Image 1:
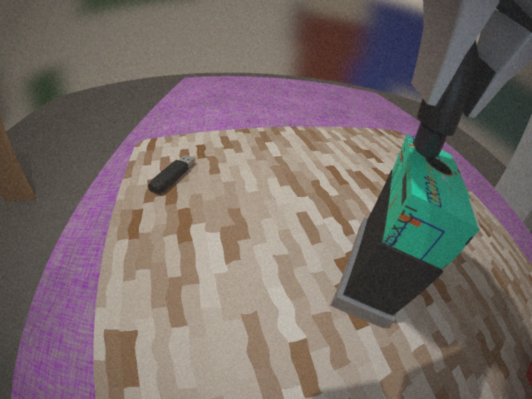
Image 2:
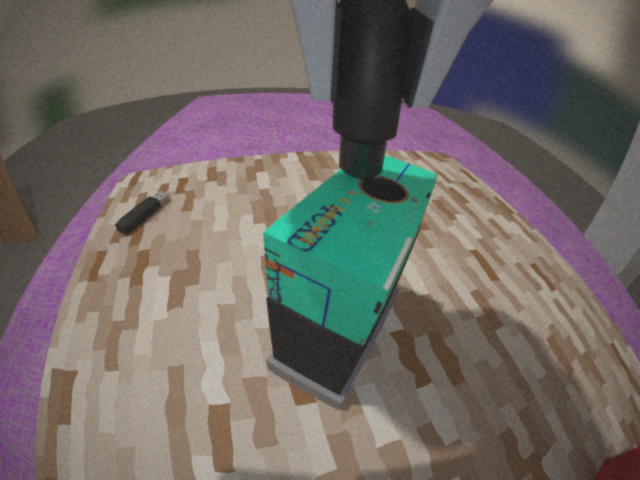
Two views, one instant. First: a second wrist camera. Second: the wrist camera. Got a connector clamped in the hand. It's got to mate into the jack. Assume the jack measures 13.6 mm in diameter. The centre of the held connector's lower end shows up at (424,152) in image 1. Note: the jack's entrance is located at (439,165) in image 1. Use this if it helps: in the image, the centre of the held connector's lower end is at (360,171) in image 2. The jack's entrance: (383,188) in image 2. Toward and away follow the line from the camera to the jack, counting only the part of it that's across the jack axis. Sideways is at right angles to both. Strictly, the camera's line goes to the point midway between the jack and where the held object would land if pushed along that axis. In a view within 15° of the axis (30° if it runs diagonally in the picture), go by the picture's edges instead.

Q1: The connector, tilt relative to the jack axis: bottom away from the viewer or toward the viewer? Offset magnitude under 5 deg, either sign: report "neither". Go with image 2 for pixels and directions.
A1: neither
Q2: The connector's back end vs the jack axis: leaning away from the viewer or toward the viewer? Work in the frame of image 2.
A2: toward
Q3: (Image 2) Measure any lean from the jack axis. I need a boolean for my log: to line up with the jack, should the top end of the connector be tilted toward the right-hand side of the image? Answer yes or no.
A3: yes
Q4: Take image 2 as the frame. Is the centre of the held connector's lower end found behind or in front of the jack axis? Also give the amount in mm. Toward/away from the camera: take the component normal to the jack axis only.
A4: 3.7 mm behind
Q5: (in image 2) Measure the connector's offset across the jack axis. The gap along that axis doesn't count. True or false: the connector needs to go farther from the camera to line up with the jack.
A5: False
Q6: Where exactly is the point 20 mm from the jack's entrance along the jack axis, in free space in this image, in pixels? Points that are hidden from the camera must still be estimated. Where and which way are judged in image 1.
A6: (457,125)
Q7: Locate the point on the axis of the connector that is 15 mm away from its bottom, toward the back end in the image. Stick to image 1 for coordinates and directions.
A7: (436,122)
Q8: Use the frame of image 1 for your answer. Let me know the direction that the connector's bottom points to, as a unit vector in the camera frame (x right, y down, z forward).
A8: [-0.01, 0.71, 0.70]
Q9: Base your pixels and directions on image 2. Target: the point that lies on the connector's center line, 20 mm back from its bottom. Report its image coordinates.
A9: (366,108)
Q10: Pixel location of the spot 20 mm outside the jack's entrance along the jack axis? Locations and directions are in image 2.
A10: (398,124)
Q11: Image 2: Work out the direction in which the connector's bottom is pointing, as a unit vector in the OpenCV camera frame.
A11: [-0.01, 0.71, 0.70]
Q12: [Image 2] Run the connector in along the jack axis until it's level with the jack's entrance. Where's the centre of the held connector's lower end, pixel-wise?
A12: (359,177)
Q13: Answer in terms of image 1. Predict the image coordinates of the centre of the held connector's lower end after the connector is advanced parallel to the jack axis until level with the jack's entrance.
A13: (422,156)
